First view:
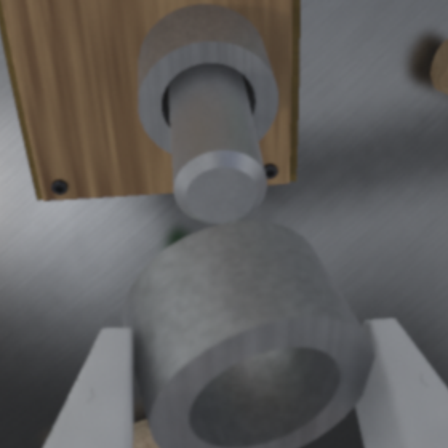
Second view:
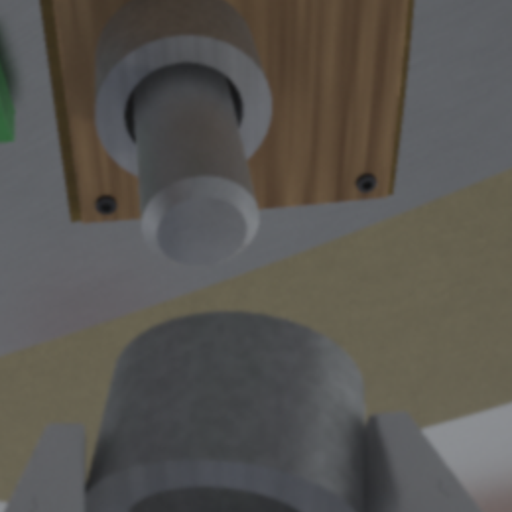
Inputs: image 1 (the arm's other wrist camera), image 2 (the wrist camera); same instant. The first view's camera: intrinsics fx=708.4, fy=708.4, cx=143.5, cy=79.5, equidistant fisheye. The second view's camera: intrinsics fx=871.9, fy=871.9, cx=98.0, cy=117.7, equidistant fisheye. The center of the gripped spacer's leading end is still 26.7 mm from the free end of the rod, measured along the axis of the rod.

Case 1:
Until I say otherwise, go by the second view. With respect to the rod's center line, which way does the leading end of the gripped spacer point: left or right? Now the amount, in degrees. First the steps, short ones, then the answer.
Leading end at (237, 392)
10 mm back along its center line: (229, 464)
If it were straight, that would be at (248, 462)
The difference has a component of 18.8 px left
At about 9.15 px/mm, that's 18.8 / 9.15 = 2.1 mm
Its tail end leans asin(2.1 / 10) = 12° that way, so its leading end points right
Answer: 12° right
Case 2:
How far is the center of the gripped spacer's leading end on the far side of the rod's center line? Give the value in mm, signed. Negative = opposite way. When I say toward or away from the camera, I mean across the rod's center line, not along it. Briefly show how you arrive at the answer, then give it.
The second view: leading end at (237, 392), rod at (201, 232)
The first view: leading end at (224, 301), rod at (221, 195)
Let g be the gap along the axis, d the offset away from the second view's camera, and s the offset to the right in the second view
s ≈ 1.5 mm
In the second view it looks 19.3 mm out along the axis: 0.66 g + 0.75 d - 0.01 s = 19.3
In the first view it looks 15.2 mm out along the axis: 0.64 g - 0.77 d + 0.02 s = 15.2
Solving: g = 26.6 mm, d = 2.4 mm
Answer: +2.4
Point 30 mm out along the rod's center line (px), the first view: (238, 327)
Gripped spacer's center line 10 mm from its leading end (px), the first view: (245, 351)
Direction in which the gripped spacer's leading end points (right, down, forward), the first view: [-0.20, -0.43, 0.88]
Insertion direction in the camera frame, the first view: [0.00, -0.50, 0.87]
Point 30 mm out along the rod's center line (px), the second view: (225, 404)
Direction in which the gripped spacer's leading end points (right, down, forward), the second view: [0.20, -0.58, 0.79]
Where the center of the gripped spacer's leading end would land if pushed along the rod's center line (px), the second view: (214, 243)
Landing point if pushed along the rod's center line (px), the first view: (210, 186)
